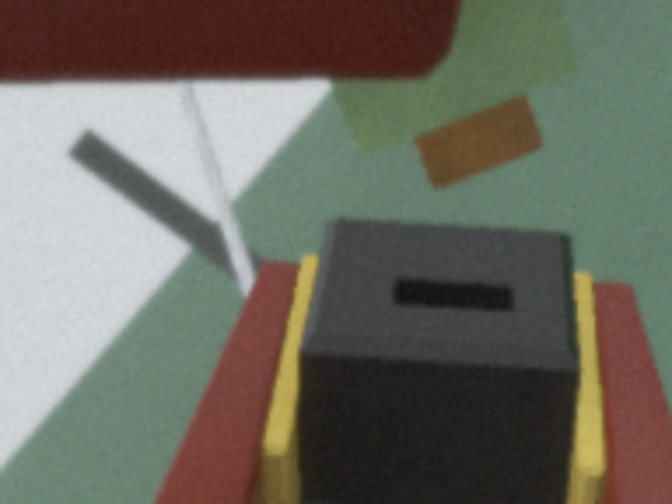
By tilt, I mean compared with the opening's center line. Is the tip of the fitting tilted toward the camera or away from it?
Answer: away
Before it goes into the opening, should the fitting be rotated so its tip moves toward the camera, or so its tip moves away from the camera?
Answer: It should be rotated so its tip moves toward the camera.
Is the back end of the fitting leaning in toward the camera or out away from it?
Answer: toward
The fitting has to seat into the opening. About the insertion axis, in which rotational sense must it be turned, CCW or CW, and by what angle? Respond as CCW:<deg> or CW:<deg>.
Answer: CW:14.6
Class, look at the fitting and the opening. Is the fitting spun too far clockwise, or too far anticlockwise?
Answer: anticlockwise
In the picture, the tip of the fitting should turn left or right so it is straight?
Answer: left
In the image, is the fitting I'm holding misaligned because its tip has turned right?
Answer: Yes
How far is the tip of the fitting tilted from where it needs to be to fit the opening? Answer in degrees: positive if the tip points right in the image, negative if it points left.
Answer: +18.7°
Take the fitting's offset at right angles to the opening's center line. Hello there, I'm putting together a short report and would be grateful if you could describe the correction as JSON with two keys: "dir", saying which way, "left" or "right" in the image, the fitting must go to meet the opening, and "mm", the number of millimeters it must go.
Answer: {"dir": "left", "mm": 1.7}
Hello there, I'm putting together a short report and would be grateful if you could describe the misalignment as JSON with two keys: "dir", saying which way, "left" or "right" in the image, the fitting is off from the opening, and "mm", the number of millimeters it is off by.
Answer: {"dir": "right", "mm": 1.7}
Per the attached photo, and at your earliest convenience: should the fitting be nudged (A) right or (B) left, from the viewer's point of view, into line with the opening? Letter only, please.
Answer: B
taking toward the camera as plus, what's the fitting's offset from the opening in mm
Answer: +1.3 mm
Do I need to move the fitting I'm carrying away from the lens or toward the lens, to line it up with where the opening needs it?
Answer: I need to move it away from the lens.
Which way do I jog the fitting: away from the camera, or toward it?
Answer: away
